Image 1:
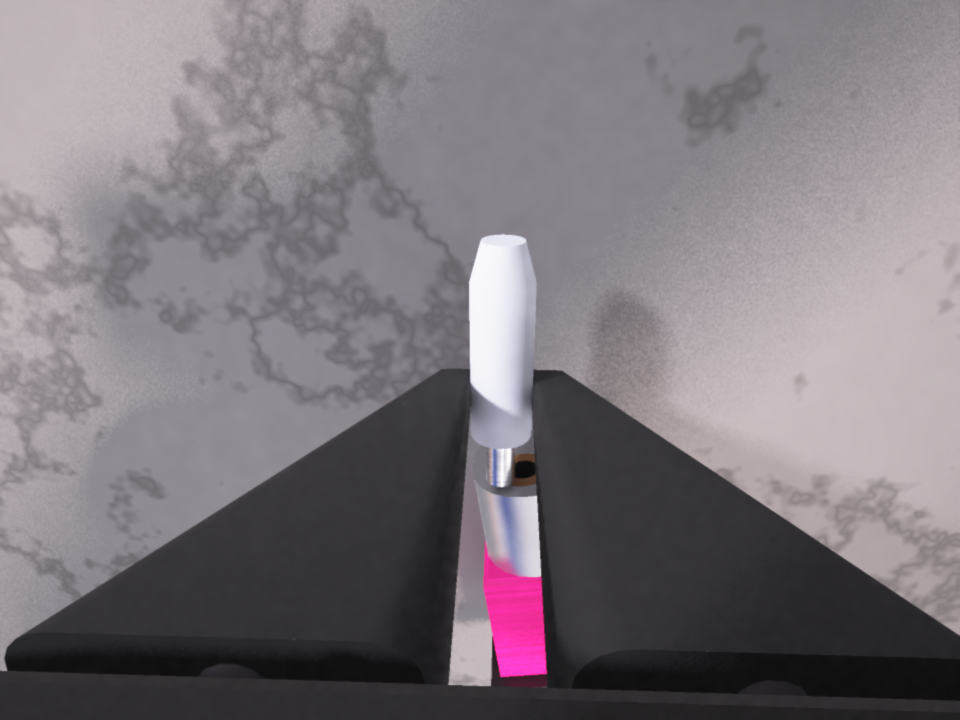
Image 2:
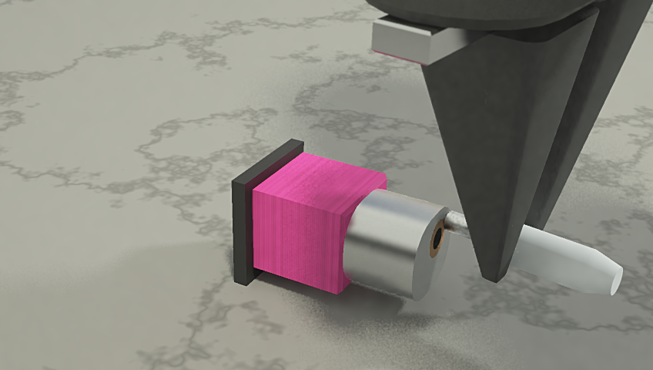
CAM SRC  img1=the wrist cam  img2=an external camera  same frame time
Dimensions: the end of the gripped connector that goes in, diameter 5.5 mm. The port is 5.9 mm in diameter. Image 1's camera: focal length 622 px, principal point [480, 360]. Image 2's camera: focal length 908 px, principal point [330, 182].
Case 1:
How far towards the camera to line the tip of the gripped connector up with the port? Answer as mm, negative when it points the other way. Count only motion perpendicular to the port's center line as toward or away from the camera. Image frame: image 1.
-3
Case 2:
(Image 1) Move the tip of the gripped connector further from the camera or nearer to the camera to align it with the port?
further
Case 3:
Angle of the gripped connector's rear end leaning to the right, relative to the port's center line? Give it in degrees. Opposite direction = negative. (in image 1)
8.2
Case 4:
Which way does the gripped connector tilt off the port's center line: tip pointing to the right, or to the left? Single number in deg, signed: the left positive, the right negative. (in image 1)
8.2
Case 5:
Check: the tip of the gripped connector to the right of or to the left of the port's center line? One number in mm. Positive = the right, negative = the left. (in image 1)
-5
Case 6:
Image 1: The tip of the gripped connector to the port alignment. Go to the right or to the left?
right
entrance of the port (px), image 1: [523, 469]
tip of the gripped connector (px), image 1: [500, 481]
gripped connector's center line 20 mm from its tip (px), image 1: [501, 388]
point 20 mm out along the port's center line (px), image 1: [510, 379]
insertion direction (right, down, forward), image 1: [0.15, 0.89, 0.42]
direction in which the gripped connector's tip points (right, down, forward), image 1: [0.00, 0.90, 0.43]
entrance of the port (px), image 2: [437, 238]
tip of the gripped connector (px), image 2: [446, 219]
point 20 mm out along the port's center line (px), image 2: [510, 259]
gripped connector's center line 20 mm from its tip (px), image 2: [515, 244]
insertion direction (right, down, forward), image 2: [-0.88, -0.24, 0.41]
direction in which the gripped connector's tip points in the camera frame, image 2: [-0.80, -0.29, 0.52]
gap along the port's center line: 0 mm
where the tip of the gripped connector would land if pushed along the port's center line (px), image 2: [444, 218]
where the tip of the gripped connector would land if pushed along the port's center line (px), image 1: [500, 483]
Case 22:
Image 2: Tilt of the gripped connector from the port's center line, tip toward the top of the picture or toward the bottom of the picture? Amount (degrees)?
up, 4.3°
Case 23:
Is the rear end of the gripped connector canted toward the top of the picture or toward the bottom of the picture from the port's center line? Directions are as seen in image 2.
down
